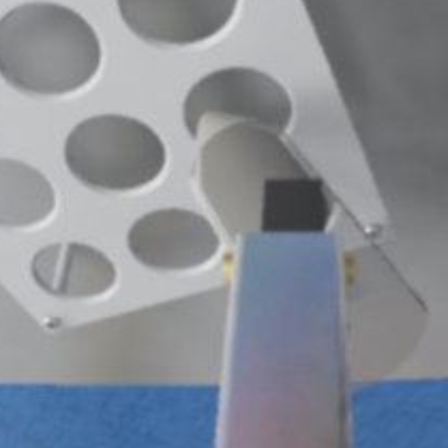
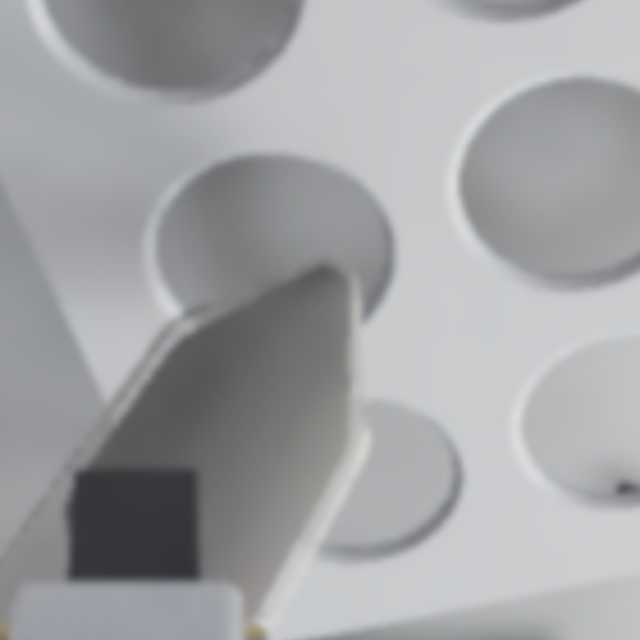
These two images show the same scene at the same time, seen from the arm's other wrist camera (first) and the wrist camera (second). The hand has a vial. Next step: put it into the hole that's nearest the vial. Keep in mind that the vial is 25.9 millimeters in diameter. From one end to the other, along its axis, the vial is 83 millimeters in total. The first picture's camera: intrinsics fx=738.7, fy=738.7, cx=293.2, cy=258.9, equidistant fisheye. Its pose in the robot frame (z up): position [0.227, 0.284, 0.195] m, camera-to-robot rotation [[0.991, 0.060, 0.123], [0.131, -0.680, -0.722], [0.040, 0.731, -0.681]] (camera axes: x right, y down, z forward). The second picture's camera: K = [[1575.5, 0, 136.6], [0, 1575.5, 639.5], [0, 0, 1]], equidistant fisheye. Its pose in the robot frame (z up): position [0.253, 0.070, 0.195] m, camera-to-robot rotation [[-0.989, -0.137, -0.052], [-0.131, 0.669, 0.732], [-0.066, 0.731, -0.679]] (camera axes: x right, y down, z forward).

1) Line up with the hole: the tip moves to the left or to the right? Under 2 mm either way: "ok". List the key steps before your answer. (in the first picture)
Tip at [211, 122], hole at [239, 114]
Gap along the axis ≈ 3.5 mm
Pushed straight in, it lands at [211, 114]
Its miss has a component of 28.1 px to the left
Scale that way ≈ 3.82 px/mm
Offset = 28.1 / 3.82 = 7.4 mm
Answer: right
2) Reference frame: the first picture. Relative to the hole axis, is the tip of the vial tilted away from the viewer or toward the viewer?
away
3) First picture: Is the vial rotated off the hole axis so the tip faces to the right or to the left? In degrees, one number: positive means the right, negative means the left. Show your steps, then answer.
Tip at [211, 122]
50 mm back along its center line: [289, 235]
If it were straight, that would be at [201, 264]
The difference has a component of 87.2 px to the right
At about 4.8 px/mm, that's 87.2 / 4.8 = 18.2 mm
Its rear end leans asin(18.2 / 50) = 21° that way, so its tip points to the left
Answer: -21
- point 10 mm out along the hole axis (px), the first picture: [239, 137]
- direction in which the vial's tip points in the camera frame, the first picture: [-0.41, -0.61, 0.68]
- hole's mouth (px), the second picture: [270, 258]
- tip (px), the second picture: [332, 280]
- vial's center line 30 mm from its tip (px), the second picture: [231, 443]
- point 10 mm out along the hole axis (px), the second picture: [270, 306]
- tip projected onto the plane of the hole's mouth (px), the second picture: [331, 264]
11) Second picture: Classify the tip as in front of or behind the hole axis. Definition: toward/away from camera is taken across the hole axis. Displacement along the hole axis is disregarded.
behind
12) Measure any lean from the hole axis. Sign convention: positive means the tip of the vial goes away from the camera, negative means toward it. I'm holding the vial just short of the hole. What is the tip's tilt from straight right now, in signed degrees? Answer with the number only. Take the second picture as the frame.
-3
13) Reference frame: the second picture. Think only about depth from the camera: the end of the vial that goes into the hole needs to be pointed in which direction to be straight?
Away from the camera
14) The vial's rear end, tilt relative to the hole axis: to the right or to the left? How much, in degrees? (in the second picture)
left, 22°
